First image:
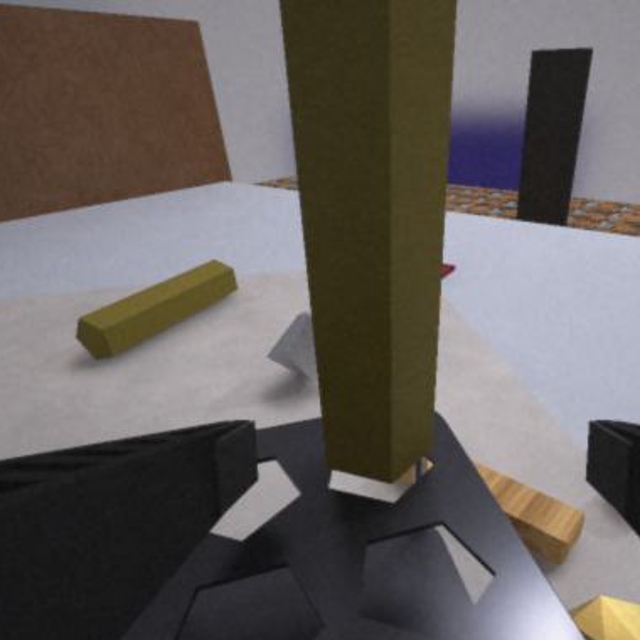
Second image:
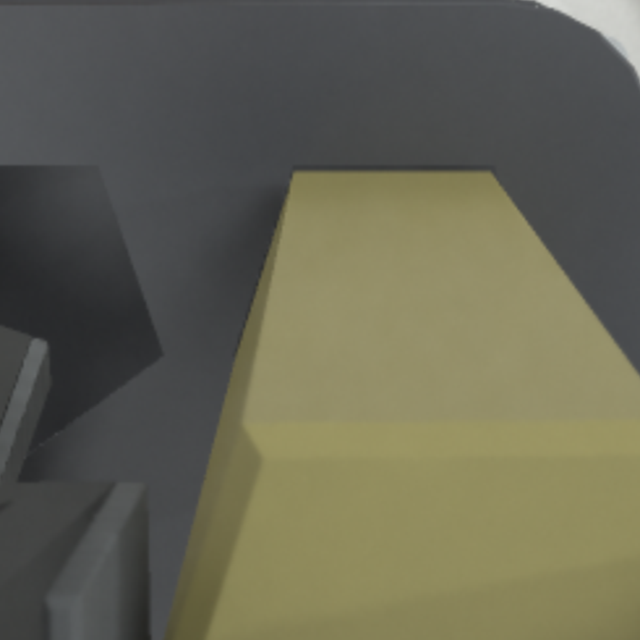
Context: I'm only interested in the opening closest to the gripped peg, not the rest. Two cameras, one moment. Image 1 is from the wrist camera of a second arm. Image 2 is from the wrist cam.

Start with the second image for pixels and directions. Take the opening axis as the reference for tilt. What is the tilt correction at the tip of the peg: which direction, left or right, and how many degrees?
Right, 3°

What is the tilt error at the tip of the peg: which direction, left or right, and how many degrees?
Left, 3°
